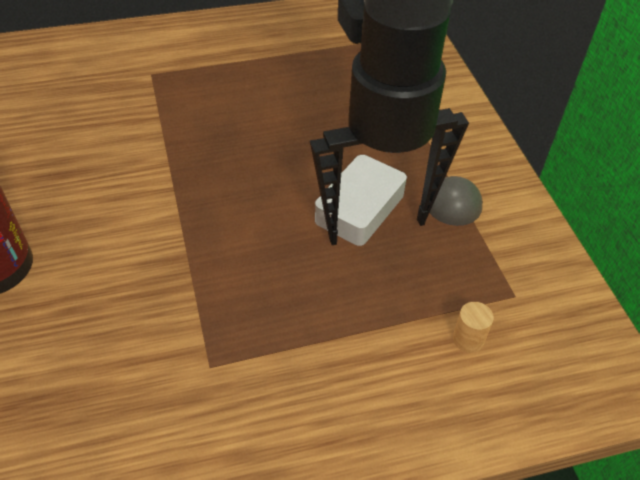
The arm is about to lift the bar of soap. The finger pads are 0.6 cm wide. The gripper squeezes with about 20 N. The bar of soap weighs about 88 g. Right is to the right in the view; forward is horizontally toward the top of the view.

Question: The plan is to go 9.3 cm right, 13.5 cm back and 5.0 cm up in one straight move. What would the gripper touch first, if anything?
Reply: Nothing
